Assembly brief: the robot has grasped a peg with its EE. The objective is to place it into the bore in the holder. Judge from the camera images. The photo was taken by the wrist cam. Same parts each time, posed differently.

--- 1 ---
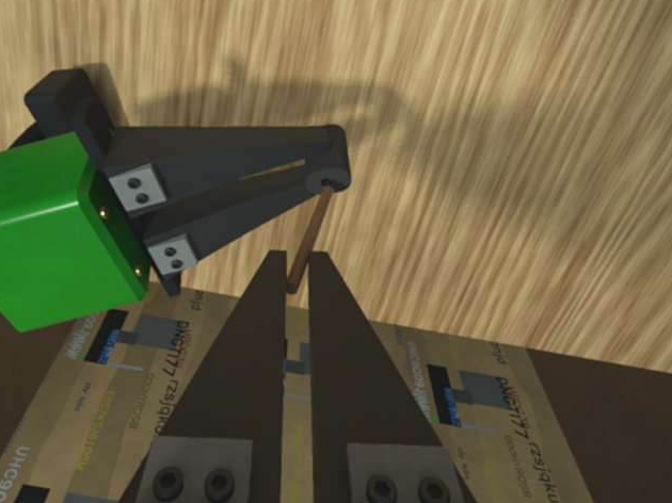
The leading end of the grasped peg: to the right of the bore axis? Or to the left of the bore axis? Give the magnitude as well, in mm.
right, 0.3 mm
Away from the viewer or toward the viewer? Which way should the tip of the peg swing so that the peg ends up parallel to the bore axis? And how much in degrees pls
toward, 14.6 degrees
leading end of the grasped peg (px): [328, 190]
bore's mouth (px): [326, 182]

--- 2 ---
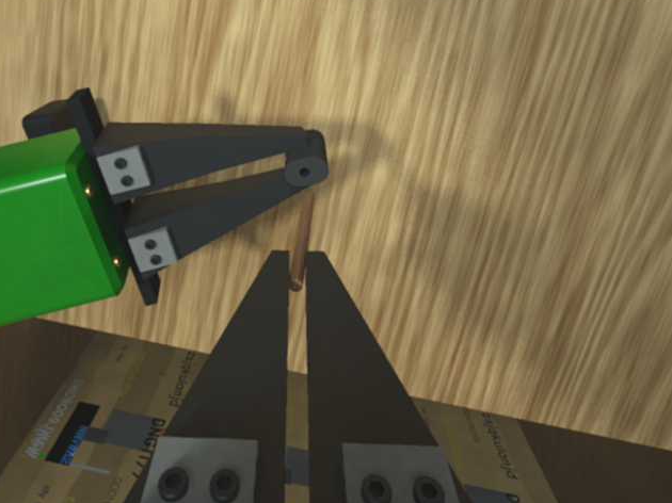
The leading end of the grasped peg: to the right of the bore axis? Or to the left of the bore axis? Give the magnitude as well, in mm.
right, 1.5 mm
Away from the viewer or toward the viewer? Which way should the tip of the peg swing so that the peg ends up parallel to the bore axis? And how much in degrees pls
toward, 5.1 degrees
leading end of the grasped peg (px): [309, 196]
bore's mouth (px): [305, 172]

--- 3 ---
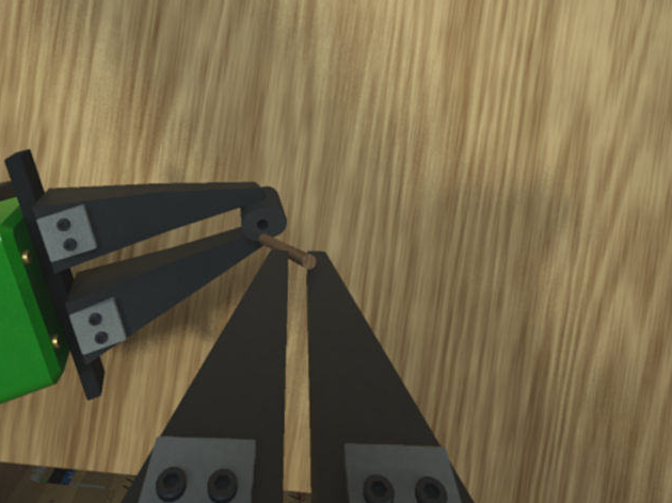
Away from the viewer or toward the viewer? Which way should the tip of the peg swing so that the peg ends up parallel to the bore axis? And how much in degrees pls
toward, 13.6 degrees
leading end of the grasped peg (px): [263, 238]
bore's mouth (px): [262, 224]
